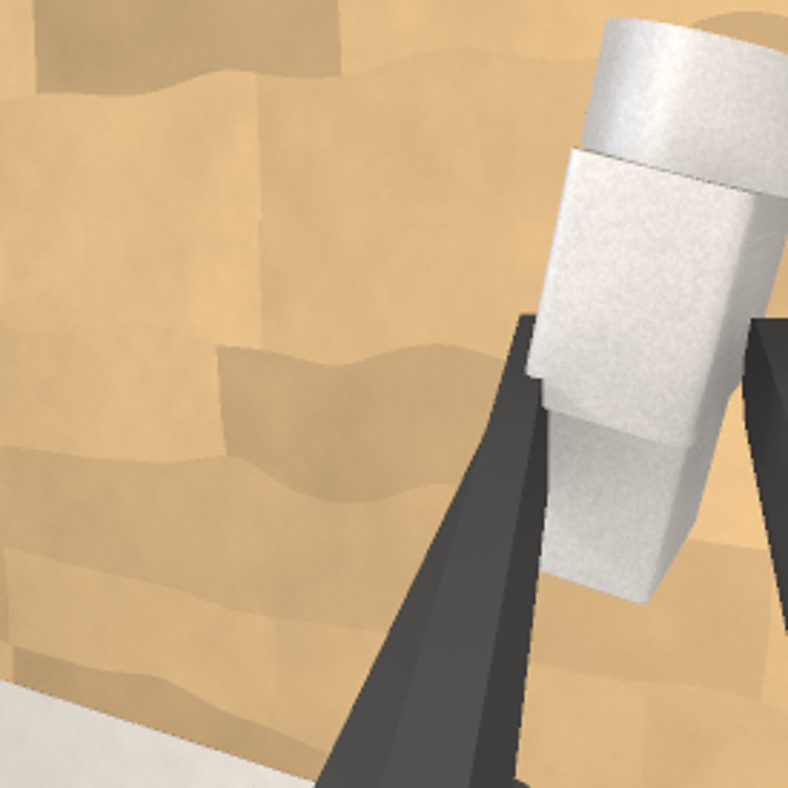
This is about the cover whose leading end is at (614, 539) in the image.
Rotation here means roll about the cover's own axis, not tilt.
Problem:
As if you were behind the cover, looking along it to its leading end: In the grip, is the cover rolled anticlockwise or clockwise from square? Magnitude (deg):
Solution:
16° clockwise
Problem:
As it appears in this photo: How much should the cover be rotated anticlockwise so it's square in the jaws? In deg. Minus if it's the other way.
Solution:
16
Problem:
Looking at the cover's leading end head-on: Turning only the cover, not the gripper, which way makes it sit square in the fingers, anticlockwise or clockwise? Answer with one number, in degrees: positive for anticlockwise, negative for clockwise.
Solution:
-16
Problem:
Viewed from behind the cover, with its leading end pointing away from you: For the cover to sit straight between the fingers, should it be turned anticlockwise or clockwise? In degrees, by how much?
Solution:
16° anticlockwise
